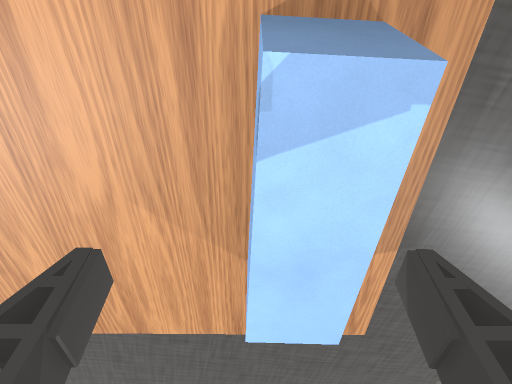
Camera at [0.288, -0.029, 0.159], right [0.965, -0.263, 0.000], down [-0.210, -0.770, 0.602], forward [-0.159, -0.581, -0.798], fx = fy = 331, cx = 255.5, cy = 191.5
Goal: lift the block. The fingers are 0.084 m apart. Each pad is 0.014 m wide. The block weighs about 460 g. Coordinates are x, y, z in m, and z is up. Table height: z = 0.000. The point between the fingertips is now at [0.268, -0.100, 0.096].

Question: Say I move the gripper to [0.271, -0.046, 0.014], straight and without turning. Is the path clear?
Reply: No.

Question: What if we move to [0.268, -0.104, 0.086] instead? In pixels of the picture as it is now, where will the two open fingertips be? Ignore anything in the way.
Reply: [125, 247] and [389, 248]

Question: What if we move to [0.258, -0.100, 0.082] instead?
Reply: [96, 236] and [353, 238]

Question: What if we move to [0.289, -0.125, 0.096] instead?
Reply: [208, 301] and [471, 302]

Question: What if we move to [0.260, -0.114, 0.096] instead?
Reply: [109, 296] and [376, 297]
